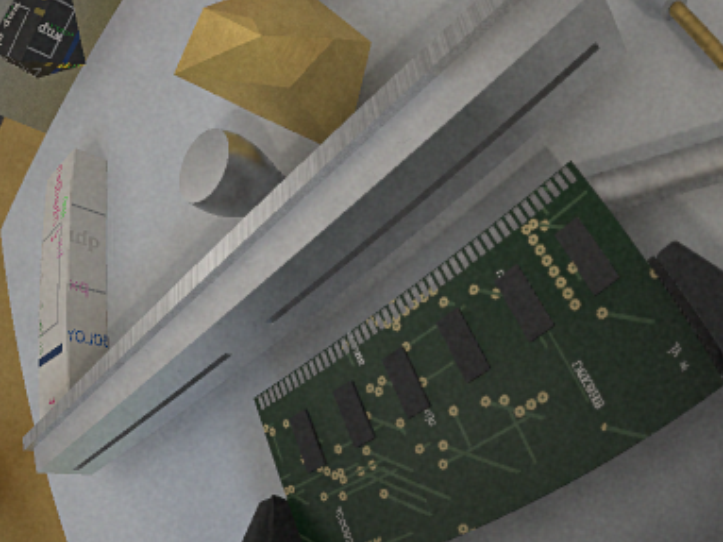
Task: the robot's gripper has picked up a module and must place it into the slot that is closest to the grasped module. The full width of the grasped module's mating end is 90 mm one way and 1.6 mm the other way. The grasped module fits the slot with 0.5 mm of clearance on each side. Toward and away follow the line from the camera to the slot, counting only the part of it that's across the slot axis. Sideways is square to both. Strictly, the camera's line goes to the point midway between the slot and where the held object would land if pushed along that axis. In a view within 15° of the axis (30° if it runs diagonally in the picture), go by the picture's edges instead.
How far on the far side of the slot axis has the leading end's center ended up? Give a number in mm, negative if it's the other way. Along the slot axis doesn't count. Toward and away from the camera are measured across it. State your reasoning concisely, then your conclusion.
Leading end at (395, 300), slot at (420, 198)
Gap along the axis ≈ 10.8 mm
Pushed straight in, it lands at (375, 259)
Its miss has a component of 31.2 px away from the camera
Scale that way ≈ 2.46 px/mm
Offset = 31.2 / 2.46 = 12.7 mm
=> 12.7

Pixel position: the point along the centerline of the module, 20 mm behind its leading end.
(435, 384)

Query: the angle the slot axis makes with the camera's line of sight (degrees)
58

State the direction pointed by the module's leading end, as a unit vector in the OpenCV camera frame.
[-0.32, -0.74, 0.59]

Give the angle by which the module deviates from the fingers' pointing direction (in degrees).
27
